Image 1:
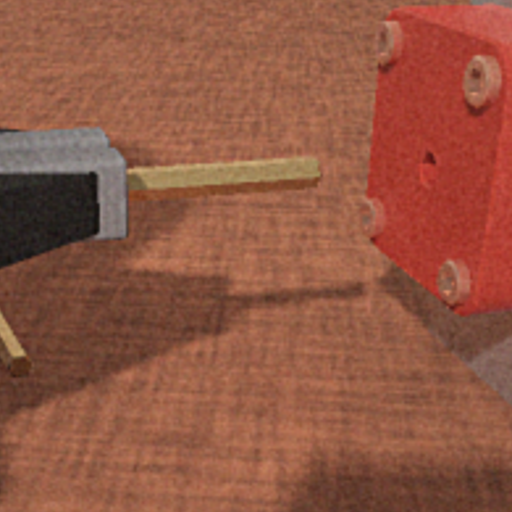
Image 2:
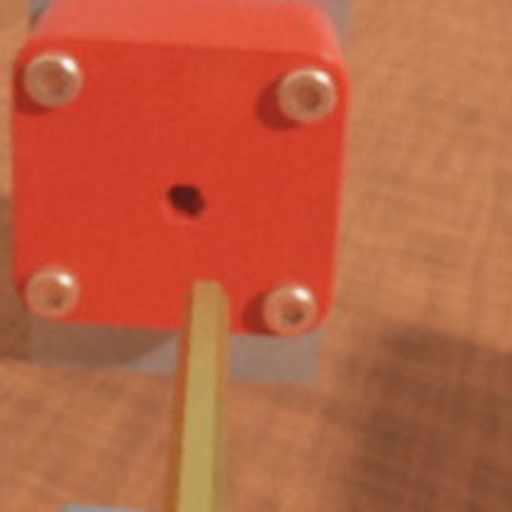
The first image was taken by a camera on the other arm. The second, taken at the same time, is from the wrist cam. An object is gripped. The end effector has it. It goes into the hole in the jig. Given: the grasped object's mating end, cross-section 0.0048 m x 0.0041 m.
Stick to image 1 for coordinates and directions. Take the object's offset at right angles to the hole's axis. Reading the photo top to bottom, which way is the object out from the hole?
Toward the top

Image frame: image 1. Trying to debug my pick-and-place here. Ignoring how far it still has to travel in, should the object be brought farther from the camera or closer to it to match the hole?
Farther
